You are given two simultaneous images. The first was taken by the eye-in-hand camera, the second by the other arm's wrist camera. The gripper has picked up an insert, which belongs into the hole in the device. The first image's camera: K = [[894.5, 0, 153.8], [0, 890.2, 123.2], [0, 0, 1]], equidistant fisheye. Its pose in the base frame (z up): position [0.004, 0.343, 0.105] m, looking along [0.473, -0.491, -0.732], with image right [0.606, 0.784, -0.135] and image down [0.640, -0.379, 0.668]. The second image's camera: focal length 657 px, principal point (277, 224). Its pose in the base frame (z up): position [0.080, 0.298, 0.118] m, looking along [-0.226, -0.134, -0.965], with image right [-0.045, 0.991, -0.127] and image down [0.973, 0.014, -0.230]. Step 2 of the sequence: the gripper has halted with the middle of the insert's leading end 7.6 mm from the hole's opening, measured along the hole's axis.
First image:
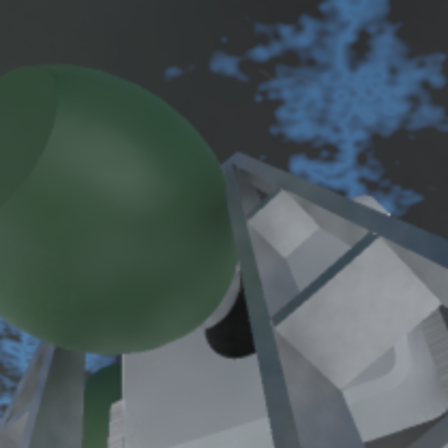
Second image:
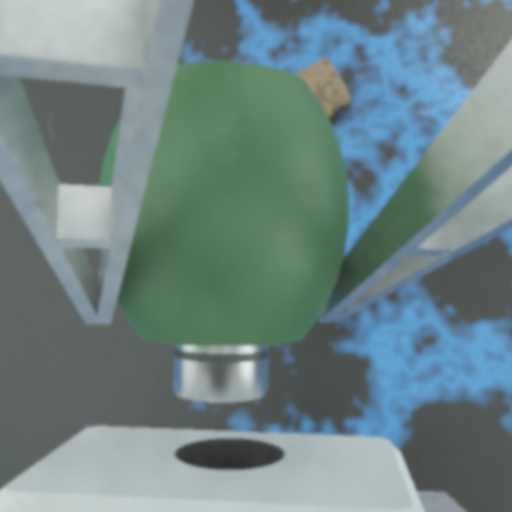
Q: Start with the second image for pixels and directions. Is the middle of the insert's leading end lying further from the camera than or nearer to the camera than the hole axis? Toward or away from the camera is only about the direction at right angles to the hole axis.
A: Further

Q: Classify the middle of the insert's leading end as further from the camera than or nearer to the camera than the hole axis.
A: Further

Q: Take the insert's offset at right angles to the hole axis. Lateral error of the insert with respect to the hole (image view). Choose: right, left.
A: Left

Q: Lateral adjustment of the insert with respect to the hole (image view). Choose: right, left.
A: Right
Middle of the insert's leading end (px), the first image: (205, 291)
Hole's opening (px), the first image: (244, 312)
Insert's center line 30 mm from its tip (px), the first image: (58, 193)
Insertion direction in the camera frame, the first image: [0.62, 0.51, 0.59]
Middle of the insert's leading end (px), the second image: (220, 392)
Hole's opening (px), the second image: (230, 452)
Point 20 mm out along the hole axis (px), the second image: (233, 299)
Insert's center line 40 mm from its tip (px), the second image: (228, 96)
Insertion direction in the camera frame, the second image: [-0.02, 1.00, -0.05]
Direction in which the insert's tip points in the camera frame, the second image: [-0.02, 1.00, -0.05]
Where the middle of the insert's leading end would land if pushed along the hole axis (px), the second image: (219, 450)
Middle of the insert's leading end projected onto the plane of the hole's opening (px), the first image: (235, 311)
